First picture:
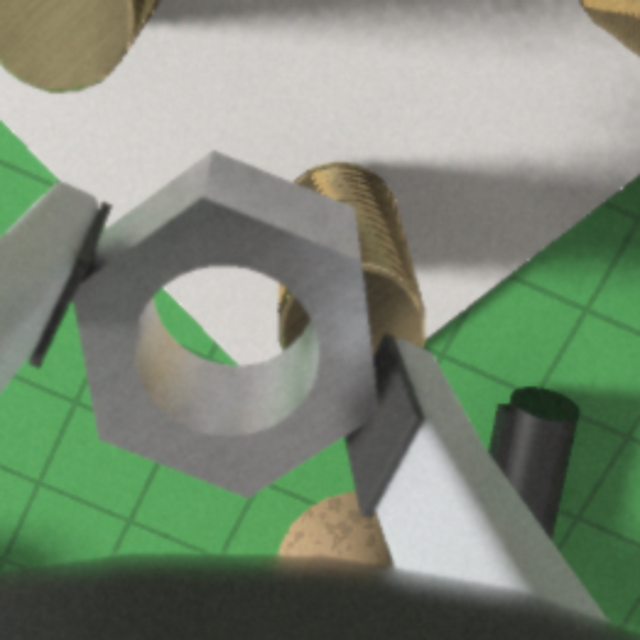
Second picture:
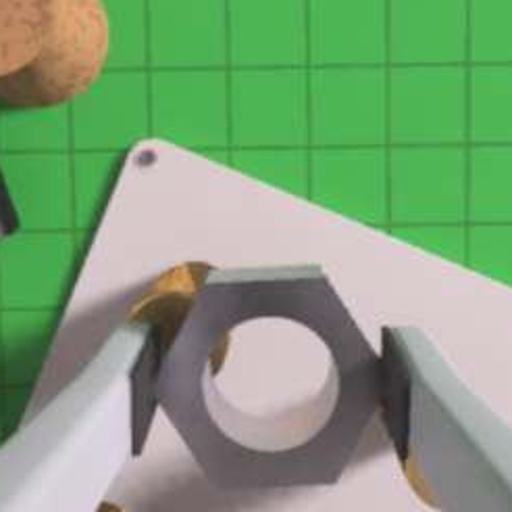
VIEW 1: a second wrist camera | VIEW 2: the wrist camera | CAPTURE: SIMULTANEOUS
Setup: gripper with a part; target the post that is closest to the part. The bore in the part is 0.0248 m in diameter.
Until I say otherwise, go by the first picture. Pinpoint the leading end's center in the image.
[234, 290]
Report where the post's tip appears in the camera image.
[352, 333]
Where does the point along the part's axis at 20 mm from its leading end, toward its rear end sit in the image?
[226, 351]
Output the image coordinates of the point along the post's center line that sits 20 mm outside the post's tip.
[359, 396]
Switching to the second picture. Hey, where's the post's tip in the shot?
[173, 345]
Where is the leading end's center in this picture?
[270, 359]
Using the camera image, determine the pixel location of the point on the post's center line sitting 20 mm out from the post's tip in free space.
[161, 367]
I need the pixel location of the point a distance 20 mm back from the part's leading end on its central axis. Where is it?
[270, 383]
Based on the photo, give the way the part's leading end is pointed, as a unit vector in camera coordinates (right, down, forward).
[0.00, -0.07, 1.00]
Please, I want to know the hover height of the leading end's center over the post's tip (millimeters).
7 mm
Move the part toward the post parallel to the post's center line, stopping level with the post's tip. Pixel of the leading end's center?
[270, 351]
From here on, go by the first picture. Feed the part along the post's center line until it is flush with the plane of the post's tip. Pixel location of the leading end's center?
[236, 271]
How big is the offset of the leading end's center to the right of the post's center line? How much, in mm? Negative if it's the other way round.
-18
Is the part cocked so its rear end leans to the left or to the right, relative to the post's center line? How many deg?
0 deg
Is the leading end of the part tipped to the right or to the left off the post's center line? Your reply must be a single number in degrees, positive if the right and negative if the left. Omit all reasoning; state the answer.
0
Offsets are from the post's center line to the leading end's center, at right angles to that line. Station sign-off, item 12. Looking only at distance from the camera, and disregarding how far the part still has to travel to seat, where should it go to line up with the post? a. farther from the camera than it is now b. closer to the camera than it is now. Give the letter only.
a
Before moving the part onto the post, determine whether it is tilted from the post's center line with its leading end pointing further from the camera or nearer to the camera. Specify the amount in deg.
0 deg
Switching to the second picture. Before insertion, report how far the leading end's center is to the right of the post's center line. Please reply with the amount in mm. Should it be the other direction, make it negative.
21
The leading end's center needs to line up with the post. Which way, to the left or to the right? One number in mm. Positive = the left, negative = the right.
21
